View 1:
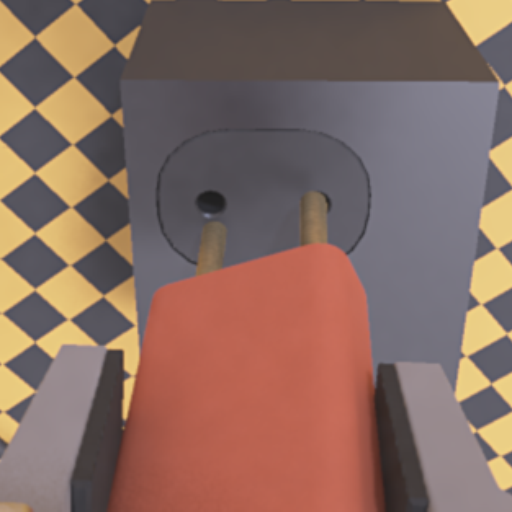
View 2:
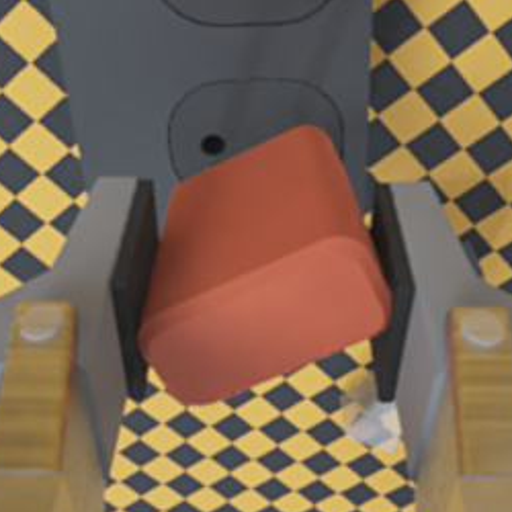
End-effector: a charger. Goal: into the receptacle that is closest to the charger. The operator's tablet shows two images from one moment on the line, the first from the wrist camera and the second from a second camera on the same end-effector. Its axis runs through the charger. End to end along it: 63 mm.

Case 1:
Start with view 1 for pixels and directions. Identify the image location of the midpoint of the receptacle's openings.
[263, 204]
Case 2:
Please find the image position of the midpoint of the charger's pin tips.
[263, 214]
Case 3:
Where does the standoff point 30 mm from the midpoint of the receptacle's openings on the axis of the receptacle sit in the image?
[264, 319]
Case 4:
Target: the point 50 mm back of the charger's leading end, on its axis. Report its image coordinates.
[245, 485]
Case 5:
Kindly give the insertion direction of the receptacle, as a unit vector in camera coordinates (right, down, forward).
[0.01, -0.40, 0.92]
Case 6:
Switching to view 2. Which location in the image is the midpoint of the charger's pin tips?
[255, 151]
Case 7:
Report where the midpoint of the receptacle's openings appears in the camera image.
[256, 145]
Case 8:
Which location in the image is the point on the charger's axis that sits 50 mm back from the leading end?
[263, 276]
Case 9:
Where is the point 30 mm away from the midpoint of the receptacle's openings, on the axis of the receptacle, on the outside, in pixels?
[252, 222]
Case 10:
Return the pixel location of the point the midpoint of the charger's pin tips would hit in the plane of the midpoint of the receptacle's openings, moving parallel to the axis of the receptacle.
[256, 144]
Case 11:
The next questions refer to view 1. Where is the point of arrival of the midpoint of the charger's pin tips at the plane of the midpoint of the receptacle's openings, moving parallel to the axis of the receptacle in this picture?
[263, 204]
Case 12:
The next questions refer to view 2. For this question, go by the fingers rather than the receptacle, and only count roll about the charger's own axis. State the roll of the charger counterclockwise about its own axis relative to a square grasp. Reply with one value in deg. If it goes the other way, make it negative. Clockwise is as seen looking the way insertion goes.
27
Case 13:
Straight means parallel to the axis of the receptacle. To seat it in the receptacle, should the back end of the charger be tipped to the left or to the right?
left
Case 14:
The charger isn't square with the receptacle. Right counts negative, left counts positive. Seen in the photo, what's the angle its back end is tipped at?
-2°
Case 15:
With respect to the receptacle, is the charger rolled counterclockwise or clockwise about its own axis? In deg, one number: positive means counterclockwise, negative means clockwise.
24
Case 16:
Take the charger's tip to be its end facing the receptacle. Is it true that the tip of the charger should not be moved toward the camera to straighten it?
No
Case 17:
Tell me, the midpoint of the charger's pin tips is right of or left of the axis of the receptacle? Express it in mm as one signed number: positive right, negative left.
0.0
